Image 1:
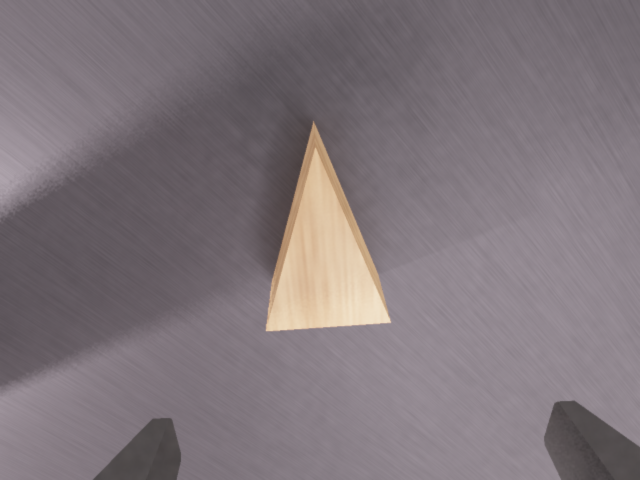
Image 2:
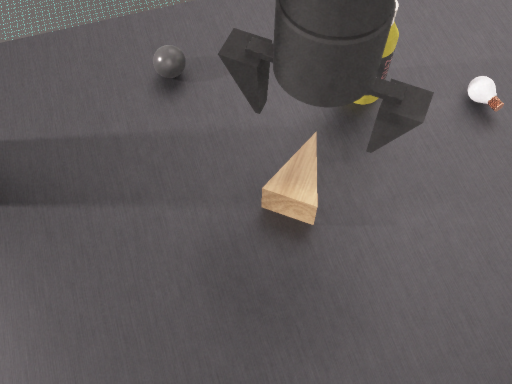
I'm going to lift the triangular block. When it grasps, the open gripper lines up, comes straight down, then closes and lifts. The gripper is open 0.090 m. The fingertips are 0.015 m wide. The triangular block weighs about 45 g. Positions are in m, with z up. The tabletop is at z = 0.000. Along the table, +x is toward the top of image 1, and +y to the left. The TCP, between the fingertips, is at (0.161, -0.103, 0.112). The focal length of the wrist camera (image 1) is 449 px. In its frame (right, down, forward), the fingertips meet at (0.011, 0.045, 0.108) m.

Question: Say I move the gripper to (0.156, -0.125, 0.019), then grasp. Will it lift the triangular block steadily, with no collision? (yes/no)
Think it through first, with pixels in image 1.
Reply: Open fingertips: (284, 258) and (493, 250)
Their height above the table: 0.019 m
Way in: a finger hits the triangular block at (278, 294).
Answer: no
